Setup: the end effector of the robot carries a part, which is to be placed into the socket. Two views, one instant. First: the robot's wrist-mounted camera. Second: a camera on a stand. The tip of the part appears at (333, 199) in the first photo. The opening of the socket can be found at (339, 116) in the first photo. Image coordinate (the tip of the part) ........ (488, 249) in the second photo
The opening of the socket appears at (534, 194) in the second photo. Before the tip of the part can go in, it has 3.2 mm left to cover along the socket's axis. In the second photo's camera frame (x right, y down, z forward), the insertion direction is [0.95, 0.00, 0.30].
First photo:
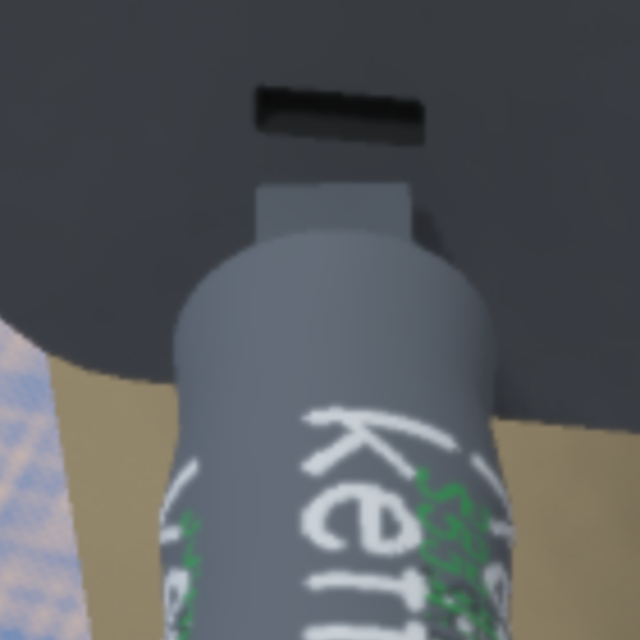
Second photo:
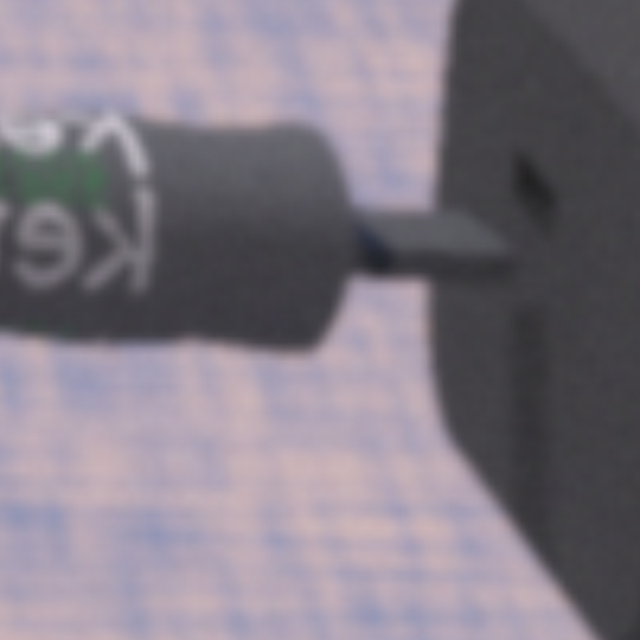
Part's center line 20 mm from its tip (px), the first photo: (335, 392)
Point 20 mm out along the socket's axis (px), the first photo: (280, 331)
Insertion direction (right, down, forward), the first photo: [0.16, -0.71, 0.69]
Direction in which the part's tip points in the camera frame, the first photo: [-0.02, -0.62, 0.78]
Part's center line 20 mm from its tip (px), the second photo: (248, 236)
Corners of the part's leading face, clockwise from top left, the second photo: (465, 213), (518, 254), (512, 285), (459, 243)
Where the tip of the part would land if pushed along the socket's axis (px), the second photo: (529, 248)
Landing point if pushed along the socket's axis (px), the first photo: (342, 167)

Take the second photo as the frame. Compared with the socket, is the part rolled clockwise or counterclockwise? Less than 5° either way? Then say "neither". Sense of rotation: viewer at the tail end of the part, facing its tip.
neither

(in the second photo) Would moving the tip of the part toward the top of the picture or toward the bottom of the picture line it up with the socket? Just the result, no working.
Up

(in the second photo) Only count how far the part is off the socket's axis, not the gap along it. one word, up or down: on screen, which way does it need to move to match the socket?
up

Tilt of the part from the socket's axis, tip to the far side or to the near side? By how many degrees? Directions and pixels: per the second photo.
12° to the far side

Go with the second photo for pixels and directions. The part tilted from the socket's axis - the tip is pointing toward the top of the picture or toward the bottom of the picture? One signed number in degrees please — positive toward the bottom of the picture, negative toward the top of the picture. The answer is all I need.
3

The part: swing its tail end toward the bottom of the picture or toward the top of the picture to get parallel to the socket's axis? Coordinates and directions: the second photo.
Down

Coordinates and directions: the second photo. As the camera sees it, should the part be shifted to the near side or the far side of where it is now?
the near side

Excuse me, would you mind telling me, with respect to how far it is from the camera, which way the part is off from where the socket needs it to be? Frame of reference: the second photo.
Too far from the camera
